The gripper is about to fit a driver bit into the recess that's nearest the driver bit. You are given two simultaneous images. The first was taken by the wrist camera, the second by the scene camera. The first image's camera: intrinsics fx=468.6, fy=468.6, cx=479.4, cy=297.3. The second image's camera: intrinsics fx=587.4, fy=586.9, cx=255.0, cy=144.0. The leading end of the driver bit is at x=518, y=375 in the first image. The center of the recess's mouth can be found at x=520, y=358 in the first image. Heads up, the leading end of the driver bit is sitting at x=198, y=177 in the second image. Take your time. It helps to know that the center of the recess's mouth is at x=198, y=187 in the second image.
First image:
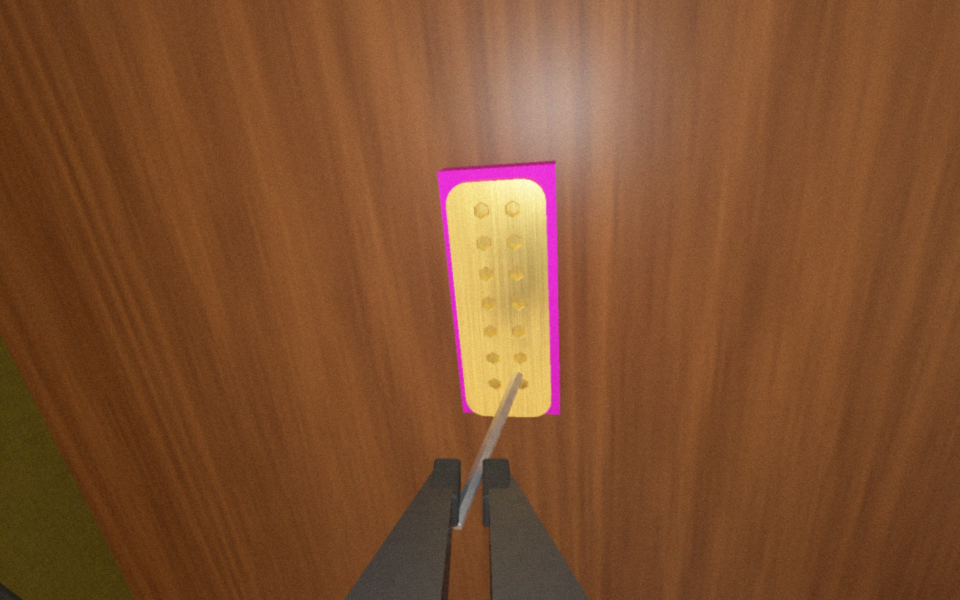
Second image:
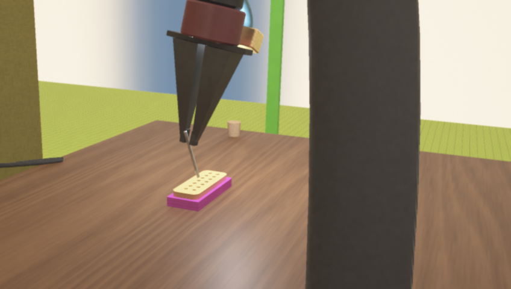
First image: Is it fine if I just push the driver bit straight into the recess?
Not yet. Tilt the driver bit's rear end 10.7° right and 11.9° towards the camera, pivoting on its tip. Roll it 4.0° counterclockwise, as seen from its rear end. Then guide it straight in.

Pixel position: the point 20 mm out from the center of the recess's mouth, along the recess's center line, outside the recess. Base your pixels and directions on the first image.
x=516, y=389

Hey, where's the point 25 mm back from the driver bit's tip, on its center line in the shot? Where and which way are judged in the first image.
x=494, y=431

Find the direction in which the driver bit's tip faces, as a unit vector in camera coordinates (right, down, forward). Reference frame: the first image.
[0.34, -0.52, 0.79]

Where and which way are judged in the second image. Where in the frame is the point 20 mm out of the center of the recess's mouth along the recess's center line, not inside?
x=198, y=169

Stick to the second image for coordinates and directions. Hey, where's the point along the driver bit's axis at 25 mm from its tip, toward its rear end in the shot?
x=192, y=157

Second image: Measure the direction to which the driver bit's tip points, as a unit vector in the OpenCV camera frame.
[0.23, 0.92, 0.33]

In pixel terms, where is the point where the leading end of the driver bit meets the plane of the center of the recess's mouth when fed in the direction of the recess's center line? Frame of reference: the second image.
x=198, y=187

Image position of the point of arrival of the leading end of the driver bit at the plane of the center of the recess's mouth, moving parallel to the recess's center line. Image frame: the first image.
x=520, y=358

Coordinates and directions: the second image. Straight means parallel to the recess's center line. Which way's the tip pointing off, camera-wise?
Away from the camera.

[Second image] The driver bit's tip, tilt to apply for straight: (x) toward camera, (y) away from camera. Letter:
x
